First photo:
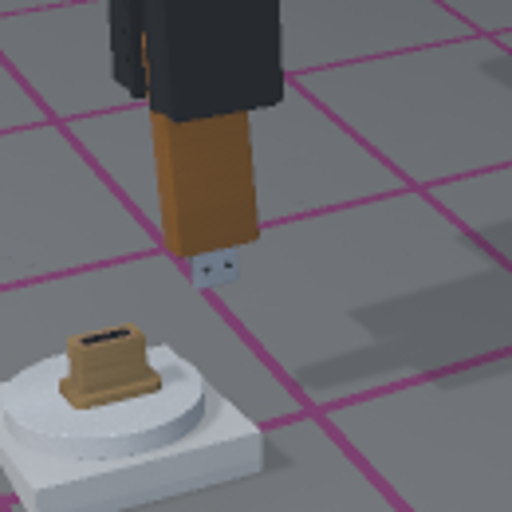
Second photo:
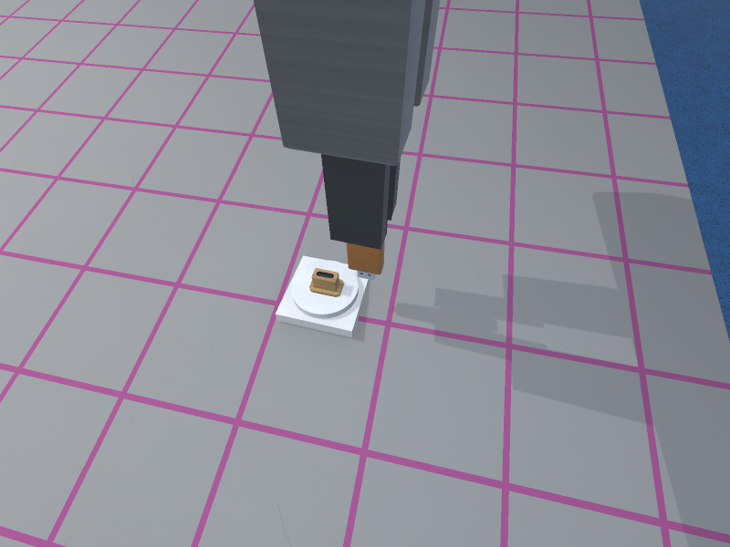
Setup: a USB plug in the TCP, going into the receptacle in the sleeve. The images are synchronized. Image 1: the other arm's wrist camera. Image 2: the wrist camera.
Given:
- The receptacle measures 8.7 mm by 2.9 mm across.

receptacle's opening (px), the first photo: x=105, y=336
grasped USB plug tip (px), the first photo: x=216, y=283
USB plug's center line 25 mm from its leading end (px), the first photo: x=201, y=141
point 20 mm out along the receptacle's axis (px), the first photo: x=95, y=223
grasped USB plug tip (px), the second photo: x=366, y=276
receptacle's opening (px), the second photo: x=325, y=274
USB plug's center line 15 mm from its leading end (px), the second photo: x=365, y=254
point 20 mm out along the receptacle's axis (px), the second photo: x=320, y=246
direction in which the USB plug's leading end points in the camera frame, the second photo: [0.02, 0.65, 0.76]
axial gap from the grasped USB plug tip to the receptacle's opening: 4.9 mm
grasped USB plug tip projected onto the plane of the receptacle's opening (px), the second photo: x=366, y=283
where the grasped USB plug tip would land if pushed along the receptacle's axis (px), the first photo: x=218, y=310
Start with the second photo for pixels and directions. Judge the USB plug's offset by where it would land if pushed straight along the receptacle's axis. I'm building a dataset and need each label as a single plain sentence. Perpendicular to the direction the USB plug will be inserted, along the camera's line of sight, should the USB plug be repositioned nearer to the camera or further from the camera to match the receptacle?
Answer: It should be repositioned further from the camera.
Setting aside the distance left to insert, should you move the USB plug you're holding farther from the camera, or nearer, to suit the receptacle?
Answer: Farther
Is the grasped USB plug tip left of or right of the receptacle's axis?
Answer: right
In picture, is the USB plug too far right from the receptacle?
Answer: Yes
